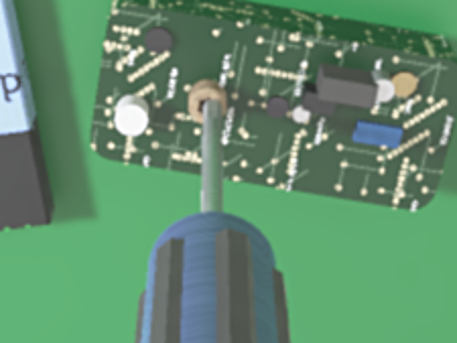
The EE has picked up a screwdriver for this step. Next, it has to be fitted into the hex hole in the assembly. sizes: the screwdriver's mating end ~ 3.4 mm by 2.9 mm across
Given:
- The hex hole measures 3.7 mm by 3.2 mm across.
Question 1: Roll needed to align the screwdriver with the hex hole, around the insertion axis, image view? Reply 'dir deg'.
ccw 17

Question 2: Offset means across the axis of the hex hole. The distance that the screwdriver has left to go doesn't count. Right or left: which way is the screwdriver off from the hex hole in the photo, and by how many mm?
Right, 0.9 mm

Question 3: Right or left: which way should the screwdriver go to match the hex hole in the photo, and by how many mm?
Left, 0.9 mm
